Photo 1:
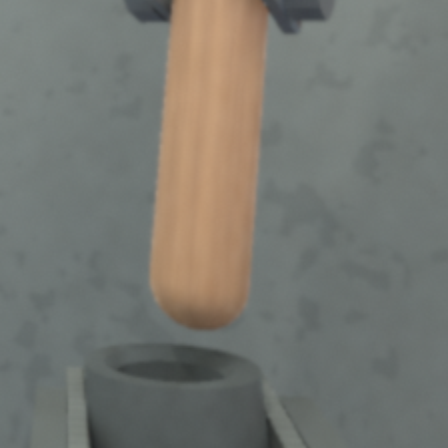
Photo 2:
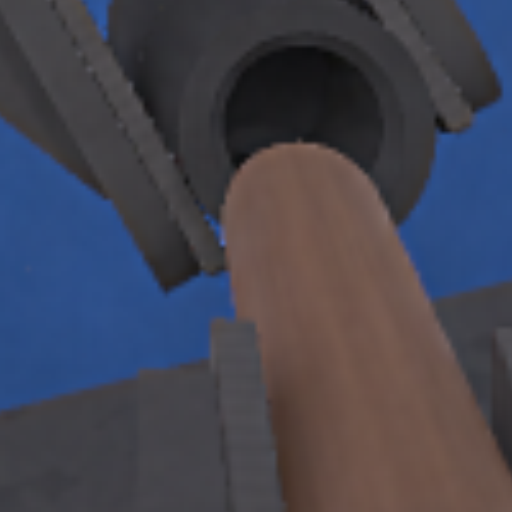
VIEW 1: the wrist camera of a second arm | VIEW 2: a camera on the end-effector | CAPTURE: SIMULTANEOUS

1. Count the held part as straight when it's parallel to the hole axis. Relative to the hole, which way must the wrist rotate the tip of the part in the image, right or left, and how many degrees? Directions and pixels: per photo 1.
Right, 9 degrees

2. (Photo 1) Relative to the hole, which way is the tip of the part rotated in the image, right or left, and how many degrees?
Left, 9 degrees

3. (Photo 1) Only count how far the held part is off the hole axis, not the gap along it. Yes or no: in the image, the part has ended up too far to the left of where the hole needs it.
No

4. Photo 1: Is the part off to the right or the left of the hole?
It's off to the right.

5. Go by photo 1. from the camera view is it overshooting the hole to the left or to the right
to the right

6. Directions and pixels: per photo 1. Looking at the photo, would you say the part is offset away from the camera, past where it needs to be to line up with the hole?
Yes

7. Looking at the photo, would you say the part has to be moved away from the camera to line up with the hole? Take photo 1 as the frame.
No

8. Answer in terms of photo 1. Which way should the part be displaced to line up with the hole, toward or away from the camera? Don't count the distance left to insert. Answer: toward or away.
toward

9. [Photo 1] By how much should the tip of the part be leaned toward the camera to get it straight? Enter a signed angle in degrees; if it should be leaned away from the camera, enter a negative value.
2°
